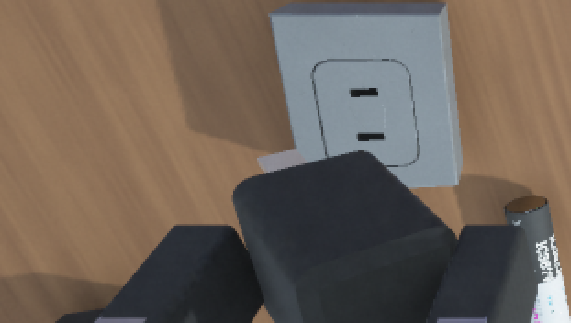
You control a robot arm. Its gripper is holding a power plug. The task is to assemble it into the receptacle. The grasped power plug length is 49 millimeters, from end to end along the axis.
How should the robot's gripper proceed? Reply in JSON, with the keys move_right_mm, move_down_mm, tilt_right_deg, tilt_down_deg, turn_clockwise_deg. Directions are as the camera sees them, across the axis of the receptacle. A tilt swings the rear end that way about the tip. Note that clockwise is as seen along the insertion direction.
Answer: {"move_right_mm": -0.5, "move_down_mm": 7.9, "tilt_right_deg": -29, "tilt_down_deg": -9, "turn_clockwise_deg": 2}
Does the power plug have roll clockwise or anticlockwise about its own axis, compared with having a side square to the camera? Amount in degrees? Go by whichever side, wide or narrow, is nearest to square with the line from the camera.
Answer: clockwise, 20°
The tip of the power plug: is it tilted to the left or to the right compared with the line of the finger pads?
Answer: left
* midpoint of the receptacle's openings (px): [367, 115]
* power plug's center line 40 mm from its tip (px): [372, 296]
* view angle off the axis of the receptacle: 19°
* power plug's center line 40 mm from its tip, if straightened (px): [199, 294]
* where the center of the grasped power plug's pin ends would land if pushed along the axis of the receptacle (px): [363, 87]
